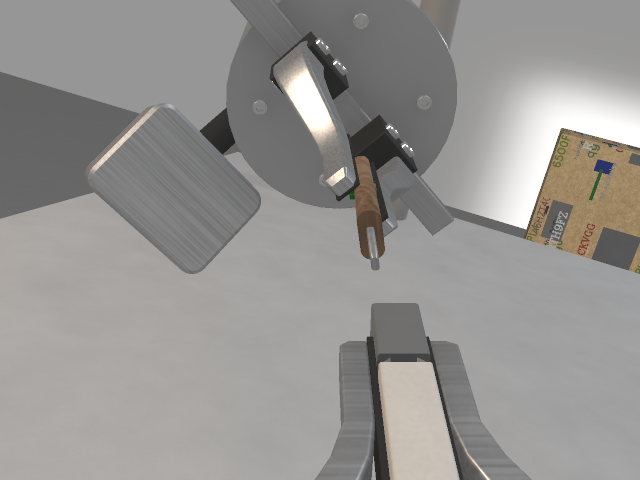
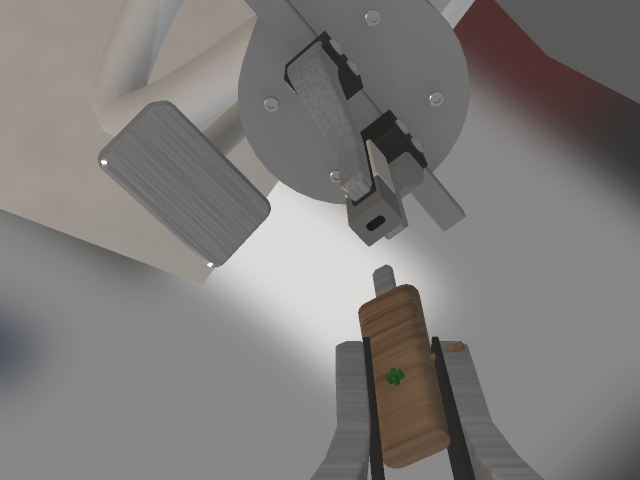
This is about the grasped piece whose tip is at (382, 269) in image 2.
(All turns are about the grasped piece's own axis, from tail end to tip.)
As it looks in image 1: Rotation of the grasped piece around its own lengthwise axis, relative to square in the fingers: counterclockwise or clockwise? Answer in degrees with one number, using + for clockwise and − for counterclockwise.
+32
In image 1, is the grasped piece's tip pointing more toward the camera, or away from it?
Toward
